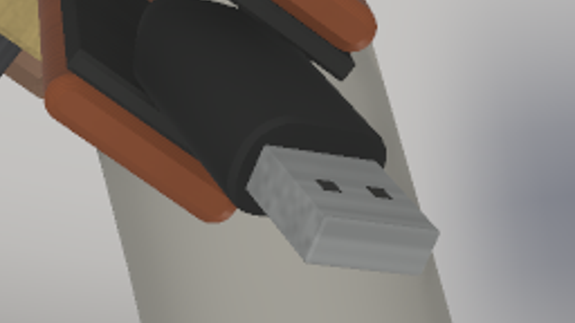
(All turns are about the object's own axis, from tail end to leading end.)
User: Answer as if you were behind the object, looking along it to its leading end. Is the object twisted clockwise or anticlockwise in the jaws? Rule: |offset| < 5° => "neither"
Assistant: clockwise

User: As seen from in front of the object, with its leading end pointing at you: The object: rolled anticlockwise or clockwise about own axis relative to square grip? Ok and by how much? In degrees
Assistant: 18° anticlockwise
